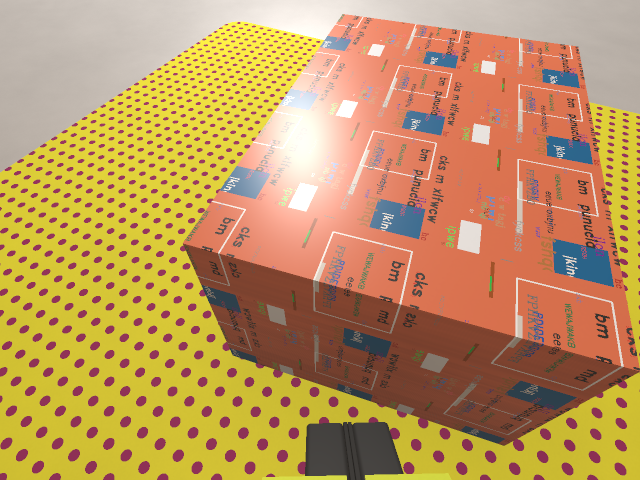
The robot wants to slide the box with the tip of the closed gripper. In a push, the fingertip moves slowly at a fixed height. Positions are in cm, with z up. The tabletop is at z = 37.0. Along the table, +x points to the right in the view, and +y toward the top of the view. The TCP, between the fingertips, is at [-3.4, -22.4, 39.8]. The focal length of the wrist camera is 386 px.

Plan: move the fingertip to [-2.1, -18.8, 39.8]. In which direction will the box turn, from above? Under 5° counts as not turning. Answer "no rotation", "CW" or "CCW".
no rotation
